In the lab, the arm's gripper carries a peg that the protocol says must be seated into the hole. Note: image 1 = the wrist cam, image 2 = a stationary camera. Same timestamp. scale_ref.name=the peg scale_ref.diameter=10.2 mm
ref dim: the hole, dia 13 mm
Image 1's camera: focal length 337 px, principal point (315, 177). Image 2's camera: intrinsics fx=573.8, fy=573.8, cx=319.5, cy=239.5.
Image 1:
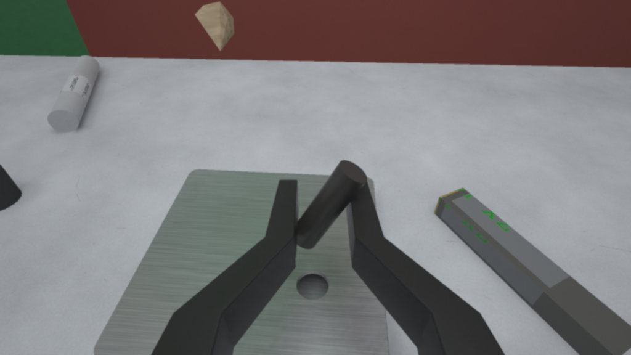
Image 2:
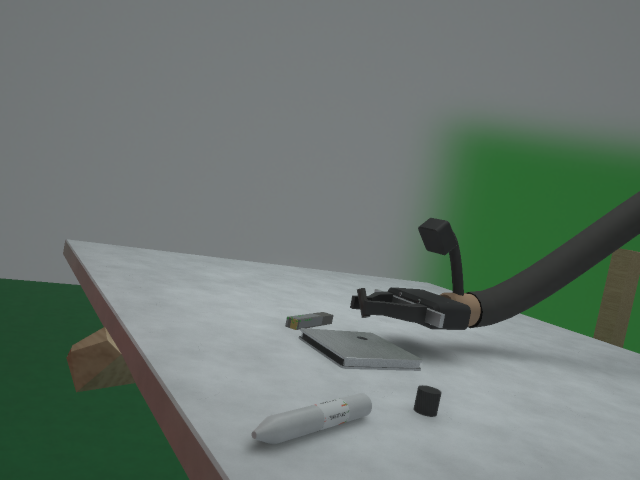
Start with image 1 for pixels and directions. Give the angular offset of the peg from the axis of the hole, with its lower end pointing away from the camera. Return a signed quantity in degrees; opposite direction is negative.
-4

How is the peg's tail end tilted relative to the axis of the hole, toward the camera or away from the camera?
Away

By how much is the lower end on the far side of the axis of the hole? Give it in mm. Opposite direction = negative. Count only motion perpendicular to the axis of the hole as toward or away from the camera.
+3.1

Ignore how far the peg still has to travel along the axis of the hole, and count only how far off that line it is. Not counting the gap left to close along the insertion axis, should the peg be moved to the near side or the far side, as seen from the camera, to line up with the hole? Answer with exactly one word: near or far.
near

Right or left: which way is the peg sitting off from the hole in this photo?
left

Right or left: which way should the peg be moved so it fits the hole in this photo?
right

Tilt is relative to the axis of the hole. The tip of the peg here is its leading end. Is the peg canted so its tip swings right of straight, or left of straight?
Left

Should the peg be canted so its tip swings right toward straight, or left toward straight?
Right

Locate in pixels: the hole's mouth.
(312, 284)

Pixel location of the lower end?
(303, 237)

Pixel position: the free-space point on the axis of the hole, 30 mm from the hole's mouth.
(312, 236)

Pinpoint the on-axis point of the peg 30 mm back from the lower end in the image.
(348, 177)

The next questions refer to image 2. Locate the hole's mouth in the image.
(362, 338)

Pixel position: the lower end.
(366, 317)

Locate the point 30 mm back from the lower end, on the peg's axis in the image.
(361, 291)

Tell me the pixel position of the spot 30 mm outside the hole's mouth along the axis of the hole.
(367, 312)

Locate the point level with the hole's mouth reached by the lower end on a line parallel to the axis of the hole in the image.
(361, 338)

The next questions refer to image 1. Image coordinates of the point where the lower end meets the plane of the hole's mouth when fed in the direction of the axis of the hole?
(305, 278)

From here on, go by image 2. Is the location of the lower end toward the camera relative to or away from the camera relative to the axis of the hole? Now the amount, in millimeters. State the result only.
Toward, 4.3 mm
